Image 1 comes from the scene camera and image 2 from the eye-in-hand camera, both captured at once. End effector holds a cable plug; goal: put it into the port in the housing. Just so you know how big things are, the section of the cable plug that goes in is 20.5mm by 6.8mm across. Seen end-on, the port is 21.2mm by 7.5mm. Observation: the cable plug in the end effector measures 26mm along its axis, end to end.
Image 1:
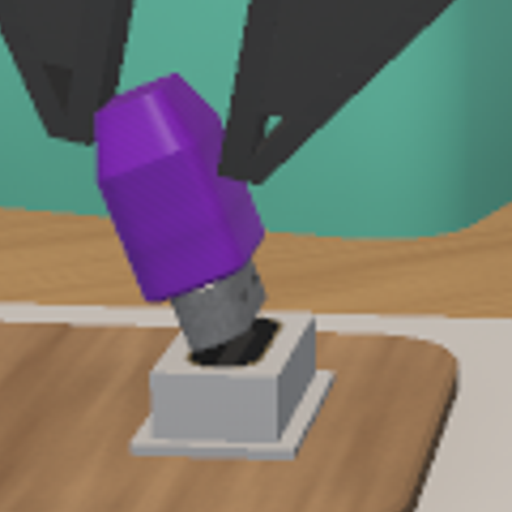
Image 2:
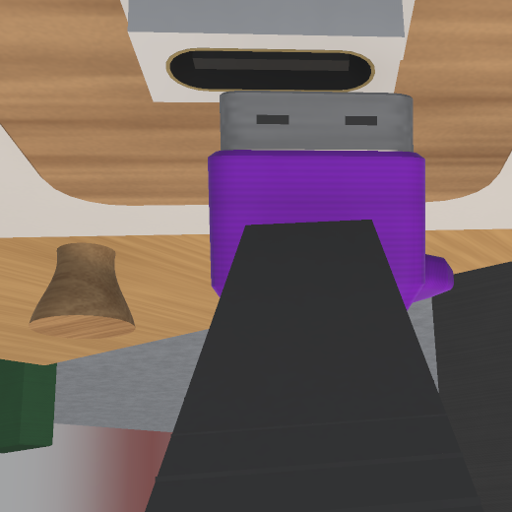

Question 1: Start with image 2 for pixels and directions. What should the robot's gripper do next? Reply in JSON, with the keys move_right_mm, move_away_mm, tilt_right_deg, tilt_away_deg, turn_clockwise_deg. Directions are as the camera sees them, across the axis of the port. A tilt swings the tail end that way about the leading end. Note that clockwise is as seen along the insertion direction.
{"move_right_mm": -4.7, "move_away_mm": 0.3, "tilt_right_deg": 1, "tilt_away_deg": -22, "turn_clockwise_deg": 2}
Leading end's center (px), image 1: (230, 324)
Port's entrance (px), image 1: (235, 341)
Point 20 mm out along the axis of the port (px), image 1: (232, 156)
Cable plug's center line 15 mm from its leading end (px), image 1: (176, 191)
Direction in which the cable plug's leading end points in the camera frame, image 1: [0.36, 0.90, 0.26]
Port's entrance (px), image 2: (272, 71)
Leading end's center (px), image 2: (317, 96)
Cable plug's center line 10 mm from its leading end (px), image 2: (318, 190)
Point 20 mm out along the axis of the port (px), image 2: (276, 247)
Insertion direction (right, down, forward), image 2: [-0.07, -0.96, 0.27]
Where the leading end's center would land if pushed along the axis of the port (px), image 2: (316, 70)
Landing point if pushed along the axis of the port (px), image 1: (230, 353)
